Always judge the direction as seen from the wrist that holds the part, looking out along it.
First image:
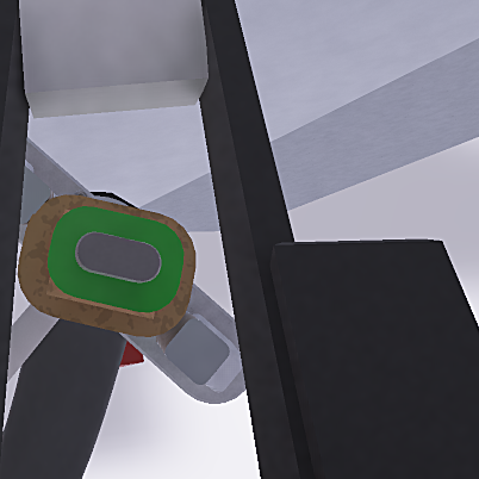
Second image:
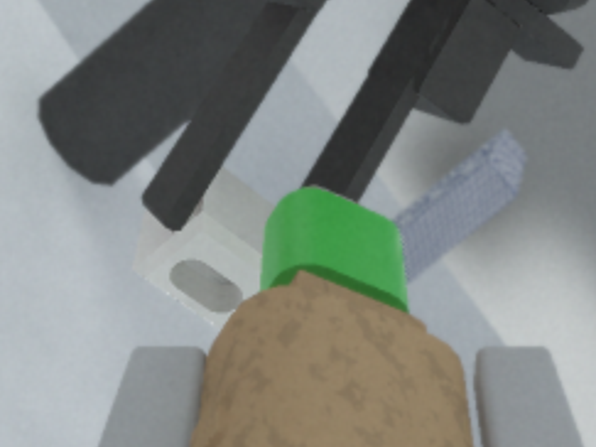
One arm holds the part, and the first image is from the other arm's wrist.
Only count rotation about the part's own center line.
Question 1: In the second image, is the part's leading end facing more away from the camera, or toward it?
Away
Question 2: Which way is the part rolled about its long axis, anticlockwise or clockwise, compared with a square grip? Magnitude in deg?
28.7° clockwise
